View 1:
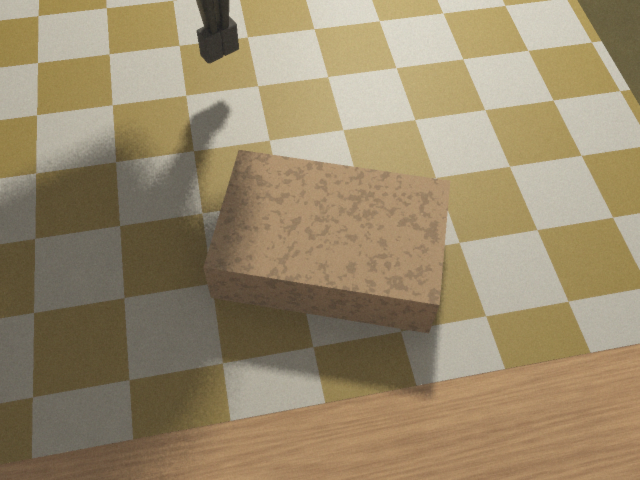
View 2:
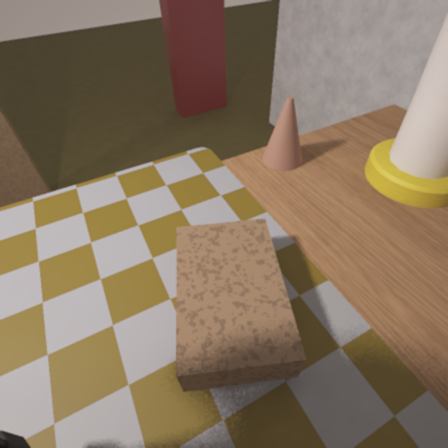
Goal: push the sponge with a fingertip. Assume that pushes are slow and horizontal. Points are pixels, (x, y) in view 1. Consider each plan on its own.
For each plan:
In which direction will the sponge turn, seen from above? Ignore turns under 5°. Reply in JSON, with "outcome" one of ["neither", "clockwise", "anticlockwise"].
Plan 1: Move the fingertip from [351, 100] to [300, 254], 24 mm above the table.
{"outcome": "anticlockwise"}
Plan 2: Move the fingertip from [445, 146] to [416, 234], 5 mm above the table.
{"outcome": "clockwise"}
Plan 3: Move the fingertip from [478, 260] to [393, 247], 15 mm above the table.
{"outcome": "neither"}
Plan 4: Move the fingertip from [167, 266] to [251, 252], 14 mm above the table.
{"outcome": "neither"}
